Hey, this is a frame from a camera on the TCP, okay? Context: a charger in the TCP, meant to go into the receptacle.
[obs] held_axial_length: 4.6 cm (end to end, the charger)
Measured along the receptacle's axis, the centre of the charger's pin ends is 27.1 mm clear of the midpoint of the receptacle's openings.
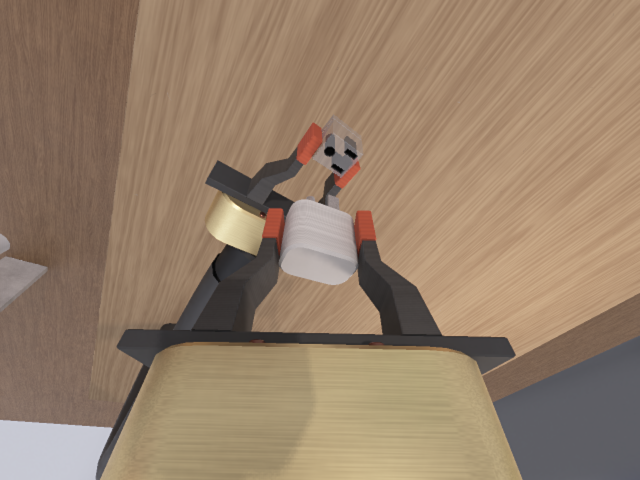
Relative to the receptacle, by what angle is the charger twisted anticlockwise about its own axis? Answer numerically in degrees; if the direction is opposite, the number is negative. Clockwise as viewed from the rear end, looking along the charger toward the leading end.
12
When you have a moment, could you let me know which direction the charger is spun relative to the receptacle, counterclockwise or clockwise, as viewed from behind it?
Counterclockwise
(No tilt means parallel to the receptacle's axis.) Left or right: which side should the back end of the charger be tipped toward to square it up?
Left
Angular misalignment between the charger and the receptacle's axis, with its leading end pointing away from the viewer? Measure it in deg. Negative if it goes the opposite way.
4
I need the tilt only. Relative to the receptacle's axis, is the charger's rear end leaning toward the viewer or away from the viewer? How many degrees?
Toward, 4°
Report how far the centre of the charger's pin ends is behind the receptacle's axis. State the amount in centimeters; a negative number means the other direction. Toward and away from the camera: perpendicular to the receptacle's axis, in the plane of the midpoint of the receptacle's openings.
1.2
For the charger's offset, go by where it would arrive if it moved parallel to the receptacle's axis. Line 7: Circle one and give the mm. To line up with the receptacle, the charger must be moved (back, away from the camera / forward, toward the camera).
Forward, toward the camera, 12 mm
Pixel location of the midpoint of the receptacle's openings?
(337, 157)
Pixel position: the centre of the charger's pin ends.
(320, 202)
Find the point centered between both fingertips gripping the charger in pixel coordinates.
(319, 225)
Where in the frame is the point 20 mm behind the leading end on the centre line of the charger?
(319, 226)
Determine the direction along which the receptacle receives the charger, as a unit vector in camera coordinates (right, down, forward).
[0.05, -0.77, 0.63]
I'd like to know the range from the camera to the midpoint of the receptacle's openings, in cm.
15.6 cm
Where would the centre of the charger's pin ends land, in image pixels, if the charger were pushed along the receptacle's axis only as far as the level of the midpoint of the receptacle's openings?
(322, 173)
